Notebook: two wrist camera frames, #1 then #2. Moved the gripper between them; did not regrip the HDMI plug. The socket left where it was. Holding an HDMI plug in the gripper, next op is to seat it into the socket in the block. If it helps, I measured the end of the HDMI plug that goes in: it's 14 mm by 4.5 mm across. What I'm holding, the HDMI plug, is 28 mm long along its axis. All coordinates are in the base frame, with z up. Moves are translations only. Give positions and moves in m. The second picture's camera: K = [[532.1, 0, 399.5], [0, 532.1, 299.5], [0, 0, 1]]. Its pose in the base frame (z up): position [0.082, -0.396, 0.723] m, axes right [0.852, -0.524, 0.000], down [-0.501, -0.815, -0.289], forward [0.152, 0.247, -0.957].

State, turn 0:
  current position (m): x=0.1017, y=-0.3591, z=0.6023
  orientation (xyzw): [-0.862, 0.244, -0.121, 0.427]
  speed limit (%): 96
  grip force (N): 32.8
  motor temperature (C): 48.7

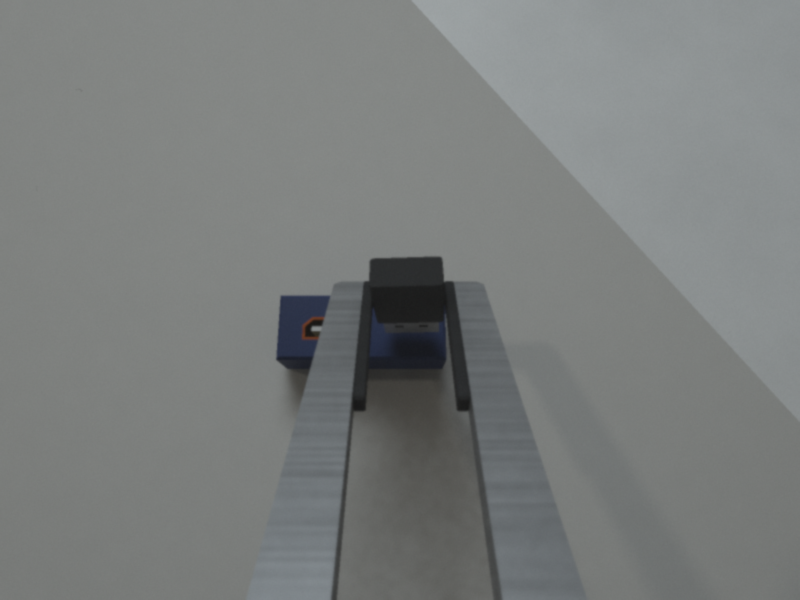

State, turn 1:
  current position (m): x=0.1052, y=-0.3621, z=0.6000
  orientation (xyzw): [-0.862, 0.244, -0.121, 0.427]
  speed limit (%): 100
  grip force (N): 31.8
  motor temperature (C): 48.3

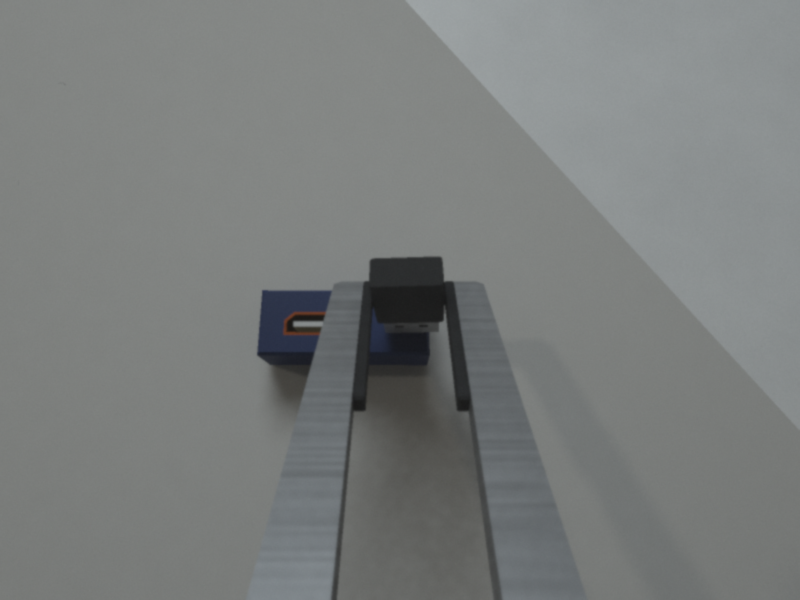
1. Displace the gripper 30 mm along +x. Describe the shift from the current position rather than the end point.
x=0.0300, y=0.0000, z=0.0000
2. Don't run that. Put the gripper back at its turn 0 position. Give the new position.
x=0.1017, y=-0.3591, z=0.6023
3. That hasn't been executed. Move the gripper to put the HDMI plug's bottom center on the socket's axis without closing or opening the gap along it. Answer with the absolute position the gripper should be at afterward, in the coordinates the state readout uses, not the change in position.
x=0.0832, y=-0.3474, z=0.6000
